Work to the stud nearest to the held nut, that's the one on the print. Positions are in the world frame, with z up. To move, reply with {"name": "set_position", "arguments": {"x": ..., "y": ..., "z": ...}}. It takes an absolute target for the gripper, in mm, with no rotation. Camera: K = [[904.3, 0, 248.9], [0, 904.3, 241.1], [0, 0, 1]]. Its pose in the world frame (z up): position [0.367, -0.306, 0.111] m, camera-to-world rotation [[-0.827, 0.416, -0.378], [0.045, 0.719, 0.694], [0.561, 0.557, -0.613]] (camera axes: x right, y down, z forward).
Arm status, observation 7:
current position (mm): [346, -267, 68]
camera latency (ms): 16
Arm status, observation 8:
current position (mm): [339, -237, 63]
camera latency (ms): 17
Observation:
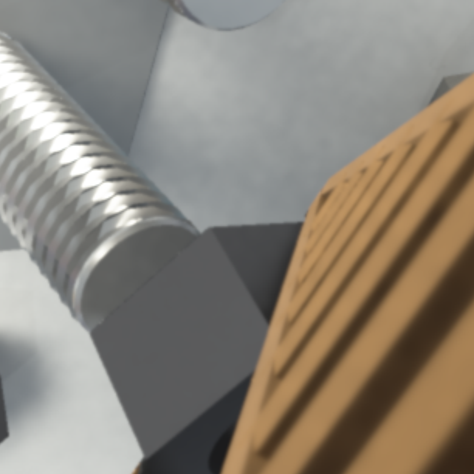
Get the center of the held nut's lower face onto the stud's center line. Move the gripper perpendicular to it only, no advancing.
{"name": "set_position", "arguments": {"x": 343, "y": -236, "z": 63}}
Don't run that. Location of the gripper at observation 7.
[346, -267, 68]
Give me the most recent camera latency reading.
17 ms
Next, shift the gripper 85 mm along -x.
{"name": "set_position", "arguments": {"x": 254, "y": -237, "z": 63}}
